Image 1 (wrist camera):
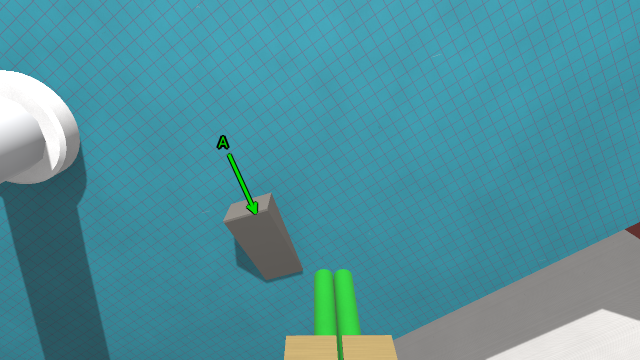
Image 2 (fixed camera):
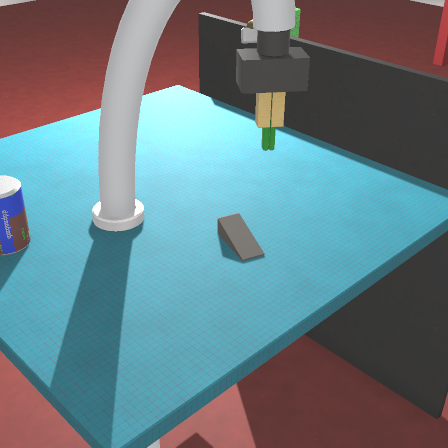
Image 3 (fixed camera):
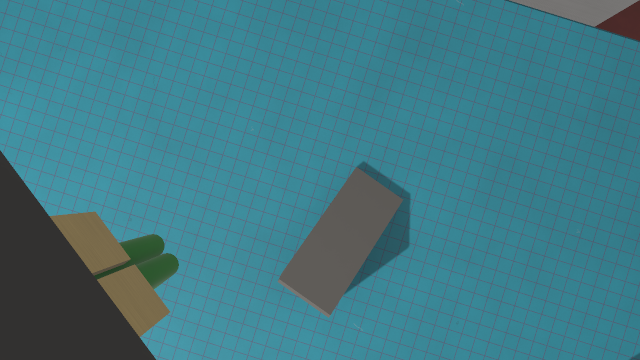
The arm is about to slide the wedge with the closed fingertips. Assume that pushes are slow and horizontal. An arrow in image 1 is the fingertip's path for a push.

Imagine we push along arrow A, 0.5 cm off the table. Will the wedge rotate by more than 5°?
No.
